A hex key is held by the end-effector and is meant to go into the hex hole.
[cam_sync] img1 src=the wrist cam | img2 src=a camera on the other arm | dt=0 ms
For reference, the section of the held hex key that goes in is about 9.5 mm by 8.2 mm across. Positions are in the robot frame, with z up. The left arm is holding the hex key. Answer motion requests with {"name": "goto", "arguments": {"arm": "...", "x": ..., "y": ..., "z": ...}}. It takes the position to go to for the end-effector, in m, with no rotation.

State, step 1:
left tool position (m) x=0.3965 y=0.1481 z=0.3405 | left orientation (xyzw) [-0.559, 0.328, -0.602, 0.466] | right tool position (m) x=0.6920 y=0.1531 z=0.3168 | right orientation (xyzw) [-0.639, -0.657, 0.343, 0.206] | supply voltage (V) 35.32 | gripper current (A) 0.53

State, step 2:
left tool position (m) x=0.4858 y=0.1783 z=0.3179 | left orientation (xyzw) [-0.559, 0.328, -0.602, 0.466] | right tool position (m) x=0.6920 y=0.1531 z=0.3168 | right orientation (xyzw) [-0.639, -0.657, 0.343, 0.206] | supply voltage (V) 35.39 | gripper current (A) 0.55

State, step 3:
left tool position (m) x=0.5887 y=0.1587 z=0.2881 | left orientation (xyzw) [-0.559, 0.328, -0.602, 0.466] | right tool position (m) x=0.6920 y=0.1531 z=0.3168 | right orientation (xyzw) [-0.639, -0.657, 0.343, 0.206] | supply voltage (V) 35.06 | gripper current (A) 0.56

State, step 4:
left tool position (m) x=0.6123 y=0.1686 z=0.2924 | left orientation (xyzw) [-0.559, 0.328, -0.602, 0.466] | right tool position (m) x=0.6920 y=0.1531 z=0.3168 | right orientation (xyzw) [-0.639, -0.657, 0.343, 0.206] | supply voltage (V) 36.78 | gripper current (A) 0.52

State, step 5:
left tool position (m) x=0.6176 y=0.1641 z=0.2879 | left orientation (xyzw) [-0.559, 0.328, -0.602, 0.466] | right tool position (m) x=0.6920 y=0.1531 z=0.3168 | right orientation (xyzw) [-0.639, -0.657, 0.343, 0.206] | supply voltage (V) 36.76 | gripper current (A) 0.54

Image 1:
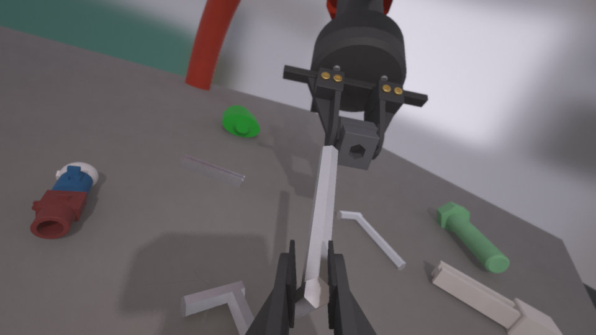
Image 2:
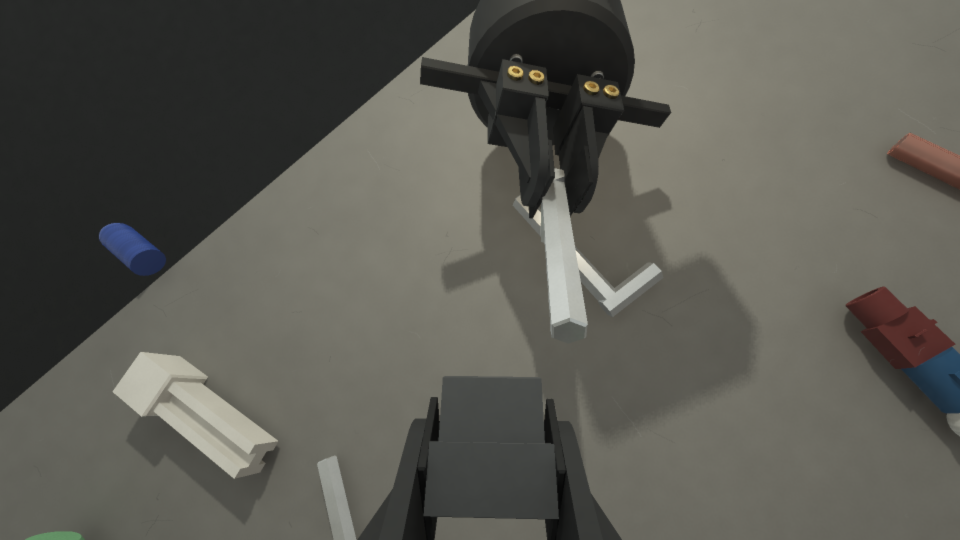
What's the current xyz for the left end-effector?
x=0.6176 y=0.1641 z=0.2879
